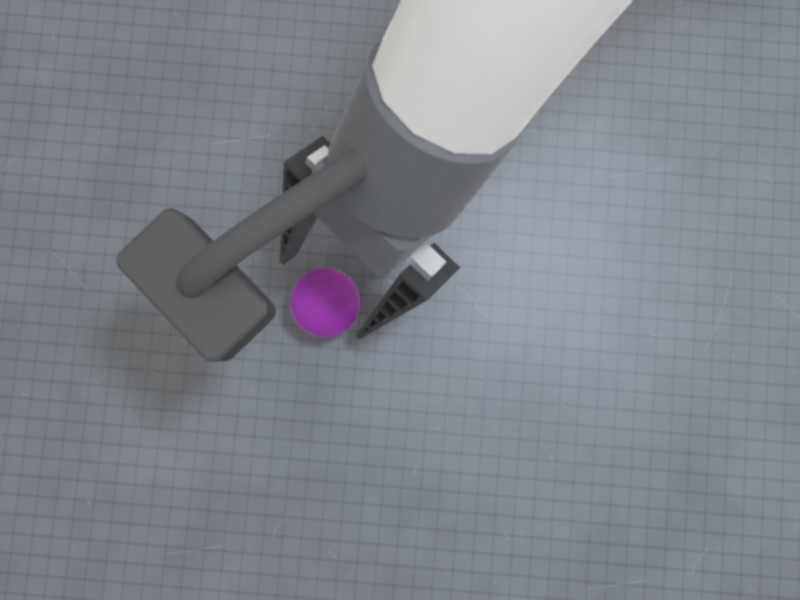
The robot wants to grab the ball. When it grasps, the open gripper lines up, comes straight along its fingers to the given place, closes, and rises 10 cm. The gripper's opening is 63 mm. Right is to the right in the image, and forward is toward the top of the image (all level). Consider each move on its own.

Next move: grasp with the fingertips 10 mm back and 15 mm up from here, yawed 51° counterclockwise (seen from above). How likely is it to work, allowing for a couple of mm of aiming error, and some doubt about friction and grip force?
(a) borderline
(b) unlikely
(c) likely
b

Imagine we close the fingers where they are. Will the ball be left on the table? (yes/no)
no

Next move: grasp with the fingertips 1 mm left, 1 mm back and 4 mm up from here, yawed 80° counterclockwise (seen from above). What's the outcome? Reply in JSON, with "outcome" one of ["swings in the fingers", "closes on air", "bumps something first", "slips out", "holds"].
{"outcome": "holds"}

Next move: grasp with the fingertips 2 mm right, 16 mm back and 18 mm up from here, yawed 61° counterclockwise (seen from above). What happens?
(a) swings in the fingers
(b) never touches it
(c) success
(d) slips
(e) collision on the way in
d

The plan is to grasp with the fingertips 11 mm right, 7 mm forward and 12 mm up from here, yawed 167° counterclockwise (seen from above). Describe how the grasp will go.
It slips out of the fingers as they lift.

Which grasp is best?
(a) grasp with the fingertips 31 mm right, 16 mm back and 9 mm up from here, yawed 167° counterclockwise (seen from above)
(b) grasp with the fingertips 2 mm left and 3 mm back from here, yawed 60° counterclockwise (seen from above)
(b)
